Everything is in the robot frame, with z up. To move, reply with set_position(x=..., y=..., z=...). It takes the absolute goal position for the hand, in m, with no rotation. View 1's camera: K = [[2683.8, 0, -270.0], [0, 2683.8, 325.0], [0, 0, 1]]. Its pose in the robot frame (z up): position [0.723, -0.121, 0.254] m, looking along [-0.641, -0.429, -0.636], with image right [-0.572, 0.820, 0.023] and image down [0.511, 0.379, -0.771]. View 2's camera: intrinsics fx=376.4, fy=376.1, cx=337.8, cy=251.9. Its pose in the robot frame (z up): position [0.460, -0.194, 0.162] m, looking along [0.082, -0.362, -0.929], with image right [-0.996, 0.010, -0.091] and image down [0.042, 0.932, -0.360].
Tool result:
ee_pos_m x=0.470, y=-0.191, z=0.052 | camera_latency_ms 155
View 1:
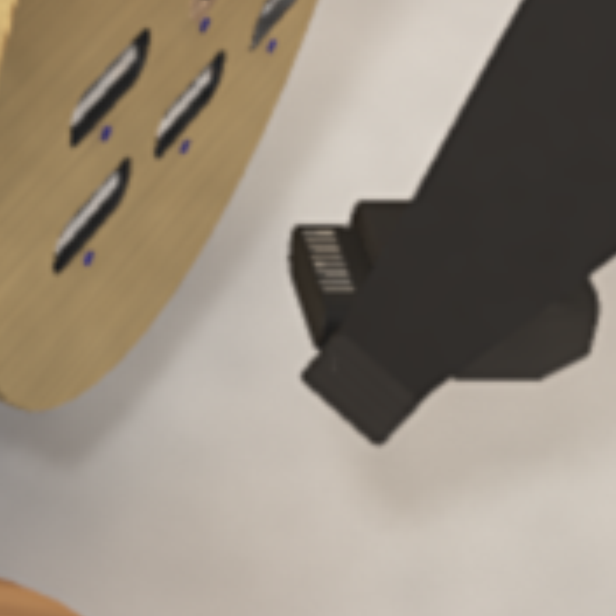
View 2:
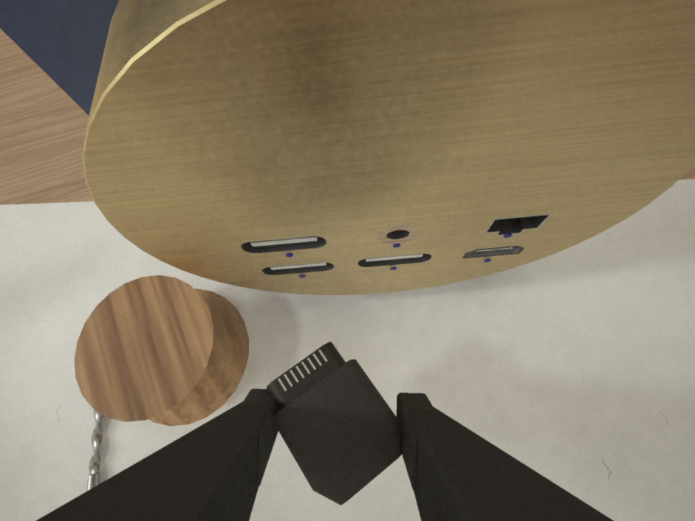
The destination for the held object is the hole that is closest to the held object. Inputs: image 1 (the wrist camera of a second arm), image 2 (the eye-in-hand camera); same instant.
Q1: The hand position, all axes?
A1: x=0.470, y=-0.191, z=0.052

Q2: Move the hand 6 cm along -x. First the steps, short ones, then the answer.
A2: Now at x=0.470, y=-0.191, z=0.052
Move by x=-0.060, y=0.000, z=0.000
x: 0.470 - 0.060 = 0.410
y: -0.191 + 0.000 = -0.191
z: 0.052 + 0.000 = 0.052
Final answer: set_position(x=0.410, y=-0.191, z=0.052)
